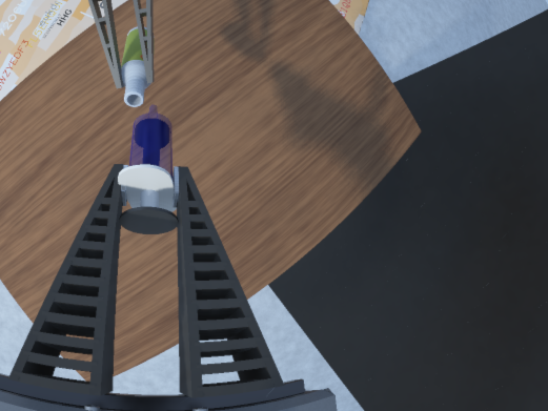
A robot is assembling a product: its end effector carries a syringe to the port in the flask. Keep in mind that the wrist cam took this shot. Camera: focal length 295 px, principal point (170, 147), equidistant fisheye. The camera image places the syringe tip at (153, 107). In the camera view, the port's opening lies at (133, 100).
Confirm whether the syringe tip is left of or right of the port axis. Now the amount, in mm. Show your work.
Tip at (153, 107), port at (133, 100)
Gap along the axis ≈ 4.2 mm
Pushed straight in, it lands at (153, 103)
Its miss has a component of 19.8 px right
Scale that way ≈ 1.64 px/mm
Offset = 19.8 / 1.64 = 12.1 mm
Answer: right, 12.1 mm

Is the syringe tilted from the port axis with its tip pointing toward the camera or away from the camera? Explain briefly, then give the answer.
Tip at (153, 107)
50 mm back along its center line: (150, 176)
If it were straight, that would be at (152, 175)
The difference has a component of 1.9 px away from the camera
At about 1.21 px/mm, that's 1.9 / 1.21 = 1.6 mm
Its rear end leans asin(1.6 / 50) = 2° that way, so its tip points toward the camera
Answer: toward

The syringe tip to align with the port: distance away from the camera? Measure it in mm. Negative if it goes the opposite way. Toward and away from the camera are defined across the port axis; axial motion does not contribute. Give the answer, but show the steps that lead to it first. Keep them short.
Tip at (153, 107), port at (133, 100)
Gap along the axis ≈ 4.2 mm
Pushed straight in, it lands at (153, 103)
Its miss has a component of 2.0 px away from the camera
Scale that way ≈ 1.26 px/mm
Offset = 2.0 / 1.26 = 1.6 mm
Answer: -1.6
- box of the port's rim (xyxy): [127, 94, 141, 105]
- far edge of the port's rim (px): (133, 105)
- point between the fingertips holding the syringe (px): (150, 173)
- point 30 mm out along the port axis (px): (130, 135)
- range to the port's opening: 18.0 cm
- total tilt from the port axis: 2°
